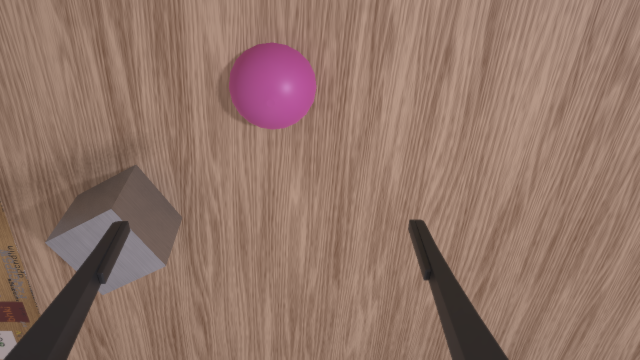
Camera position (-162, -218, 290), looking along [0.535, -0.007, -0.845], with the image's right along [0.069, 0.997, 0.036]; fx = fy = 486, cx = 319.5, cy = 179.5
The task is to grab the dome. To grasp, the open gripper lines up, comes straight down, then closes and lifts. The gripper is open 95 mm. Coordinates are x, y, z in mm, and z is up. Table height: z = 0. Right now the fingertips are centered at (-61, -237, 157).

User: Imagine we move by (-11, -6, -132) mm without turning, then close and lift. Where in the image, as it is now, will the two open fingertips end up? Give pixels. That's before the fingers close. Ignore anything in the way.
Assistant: (183, 64) and (354, 65)

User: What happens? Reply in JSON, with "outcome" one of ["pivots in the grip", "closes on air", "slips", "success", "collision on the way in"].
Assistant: {"outcome": "closes on air"}

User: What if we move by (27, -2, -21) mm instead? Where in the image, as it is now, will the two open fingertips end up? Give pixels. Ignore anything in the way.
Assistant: (157, 247) and (391, 245)

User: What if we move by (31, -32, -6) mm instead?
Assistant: (73, 285) and (321, 282)

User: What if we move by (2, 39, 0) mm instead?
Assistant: (246, 220) and (520, 218)

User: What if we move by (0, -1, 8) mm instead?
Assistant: (118, 241) and (408, 239)

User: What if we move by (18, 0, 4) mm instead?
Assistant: (140, 273) and (409, 271)

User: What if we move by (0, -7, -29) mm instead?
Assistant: (134, 180) and (377, 180)

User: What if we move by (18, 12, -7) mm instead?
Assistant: (181, 249) and (434, 247)

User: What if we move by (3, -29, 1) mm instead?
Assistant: (48, 241) and (326, 239)
